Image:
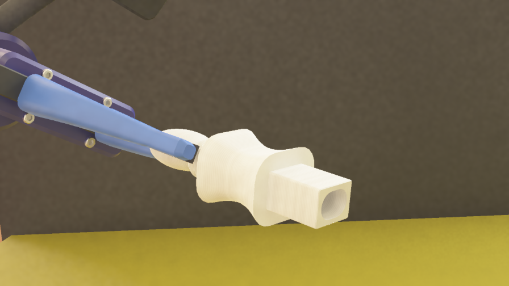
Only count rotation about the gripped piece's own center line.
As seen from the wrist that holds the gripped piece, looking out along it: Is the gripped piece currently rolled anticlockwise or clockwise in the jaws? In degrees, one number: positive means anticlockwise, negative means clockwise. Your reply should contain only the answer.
-27
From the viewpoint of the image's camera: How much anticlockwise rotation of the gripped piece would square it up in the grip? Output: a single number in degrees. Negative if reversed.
-27
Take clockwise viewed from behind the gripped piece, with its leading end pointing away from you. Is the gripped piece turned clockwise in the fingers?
yes
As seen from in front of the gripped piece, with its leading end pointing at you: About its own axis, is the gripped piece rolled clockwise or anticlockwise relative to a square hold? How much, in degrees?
anticlockwise, 27°
